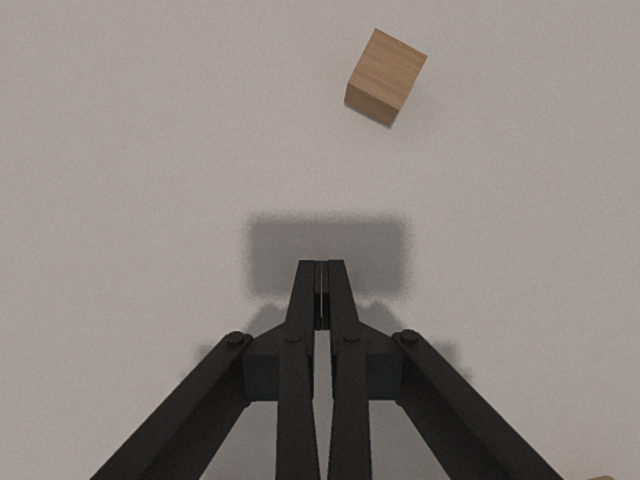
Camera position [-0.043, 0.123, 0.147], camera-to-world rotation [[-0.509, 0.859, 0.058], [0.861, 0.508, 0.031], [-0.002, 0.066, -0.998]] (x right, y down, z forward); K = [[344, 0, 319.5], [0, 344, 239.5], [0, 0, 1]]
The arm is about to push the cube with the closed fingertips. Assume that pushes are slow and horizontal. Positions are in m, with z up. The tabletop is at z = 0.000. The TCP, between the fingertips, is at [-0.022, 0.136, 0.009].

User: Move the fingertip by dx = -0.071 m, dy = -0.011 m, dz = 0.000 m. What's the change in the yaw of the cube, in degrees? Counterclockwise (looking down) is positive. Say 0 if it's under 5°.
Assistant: 28

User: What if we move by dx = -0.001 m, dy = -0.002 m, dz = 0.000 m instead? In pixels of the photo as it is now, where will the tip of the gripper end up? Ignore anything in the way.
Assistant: [317, 272]

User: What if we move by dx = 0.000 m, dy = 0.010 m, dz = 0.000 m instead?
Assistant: [342, 289]
